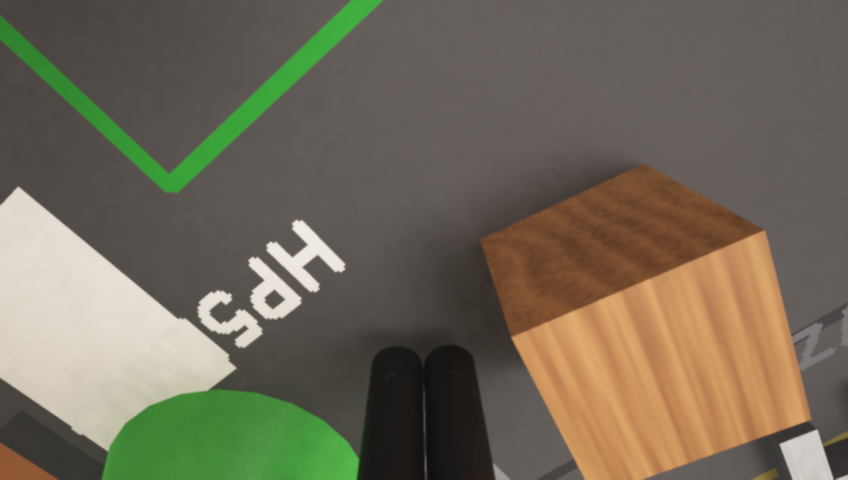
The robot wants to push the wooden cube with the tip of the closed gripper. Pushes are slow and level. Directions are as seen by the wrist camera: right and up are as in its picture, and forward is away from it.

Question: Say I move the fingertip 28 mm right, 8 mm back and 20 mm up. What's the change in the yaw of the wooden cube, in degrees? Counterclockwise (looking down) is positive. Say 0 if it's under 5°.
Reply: -19

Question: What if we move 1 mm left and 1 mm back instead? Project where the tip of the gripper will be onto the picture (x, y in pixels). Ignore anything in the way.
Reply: (416, 379)

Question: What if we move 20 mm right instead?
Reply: (519, 377)
